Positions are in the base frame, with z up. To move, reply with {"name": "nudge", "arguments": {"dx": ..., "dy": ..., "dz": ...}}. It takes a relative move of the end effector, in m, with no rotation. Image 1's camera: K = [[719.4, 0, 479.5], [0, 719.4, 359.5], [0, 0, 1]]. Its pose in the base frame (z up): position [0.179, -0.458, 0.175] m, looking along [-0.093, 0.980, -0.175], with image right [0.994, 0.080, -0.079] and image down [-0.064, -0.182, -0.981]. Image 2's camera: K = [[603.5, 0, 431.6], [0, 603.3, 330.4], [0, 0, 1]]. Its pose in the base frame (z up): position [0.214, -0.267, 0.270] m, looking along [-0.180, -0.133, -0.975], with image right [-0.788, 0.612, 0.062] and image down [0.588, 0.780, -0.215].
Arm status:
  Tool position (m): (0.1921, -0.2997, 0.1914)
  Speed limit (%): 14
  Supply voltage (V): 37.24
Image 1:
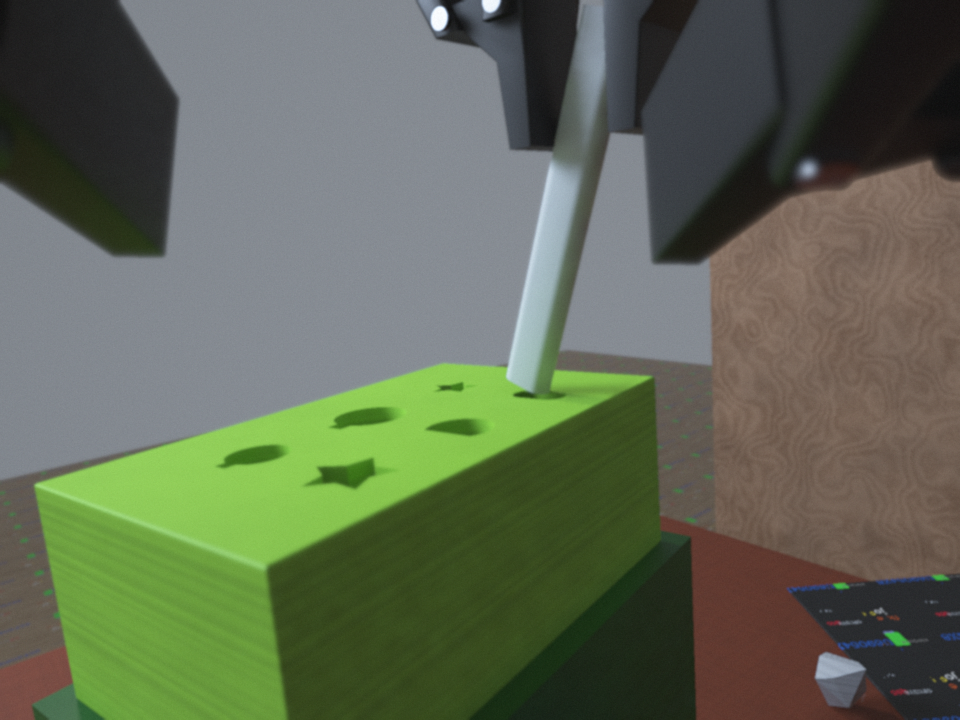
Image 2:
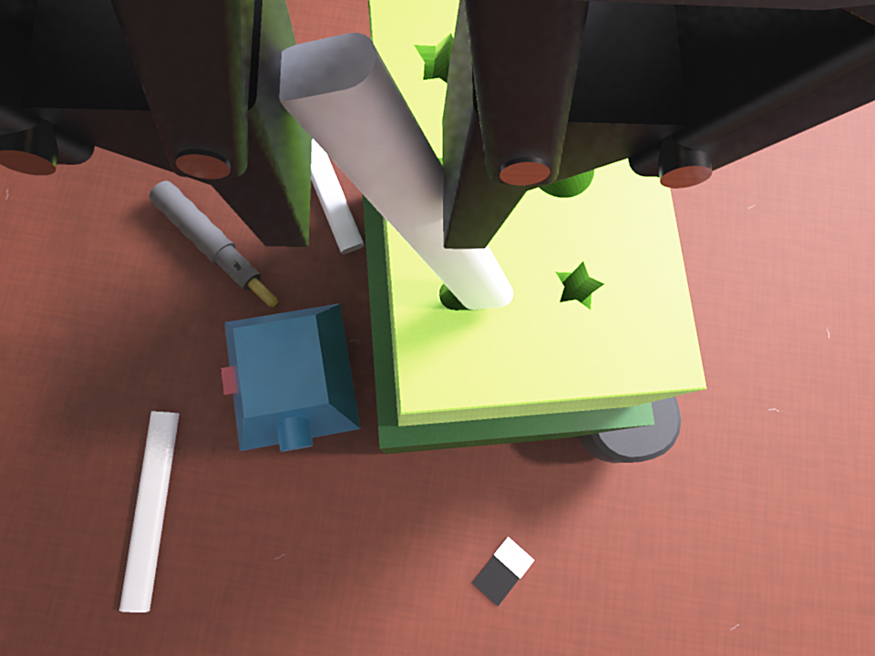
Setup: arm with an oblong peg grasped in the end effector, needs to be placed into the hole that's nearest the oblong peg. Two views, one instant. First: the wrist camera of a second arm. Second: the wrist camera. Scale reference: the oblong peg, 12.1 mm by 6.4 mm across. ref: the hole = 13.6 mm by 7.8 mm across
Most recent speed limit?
14%
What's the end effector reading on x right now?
0.1921
